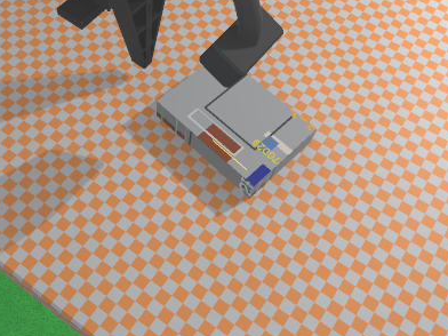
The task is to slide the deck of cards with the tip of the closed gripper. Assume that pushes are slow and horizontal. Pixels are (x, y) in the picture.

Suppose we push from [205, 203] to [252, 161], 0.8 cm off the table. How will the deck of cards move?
It slides, and turns counterclockwise by about 20° (seen from above).
